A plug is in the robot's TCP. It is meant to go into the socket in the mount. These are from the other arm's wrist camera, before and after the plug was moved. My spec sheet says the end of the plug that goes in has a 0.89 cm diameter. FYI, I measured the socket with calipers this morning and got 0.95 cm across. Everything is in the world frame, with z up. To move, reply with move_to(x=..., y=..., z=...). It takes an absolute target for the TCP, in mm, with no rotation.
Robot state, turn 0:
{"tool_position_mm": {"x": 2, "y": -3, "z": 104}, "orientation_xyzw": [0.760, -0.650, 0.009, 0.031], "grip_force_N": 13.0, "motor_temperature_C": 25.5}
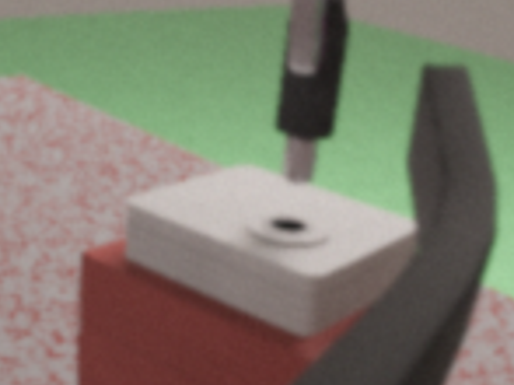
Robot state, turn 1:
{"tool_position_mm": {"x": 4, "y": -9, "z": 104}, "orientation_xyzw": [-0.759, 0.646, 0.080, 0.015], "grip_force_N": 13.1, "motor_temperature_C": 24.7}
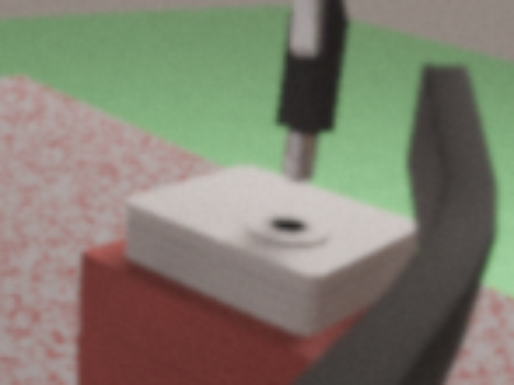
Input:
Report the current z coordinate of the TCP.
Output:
104 mm

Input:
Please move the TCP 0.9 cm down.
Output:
move_to(x=4, y=-9, z=95)

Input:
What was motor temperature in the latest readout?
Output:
24.7 C

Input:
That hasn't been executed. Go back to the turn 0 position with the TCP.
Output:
move_to(x=2, y=-3, z=104)
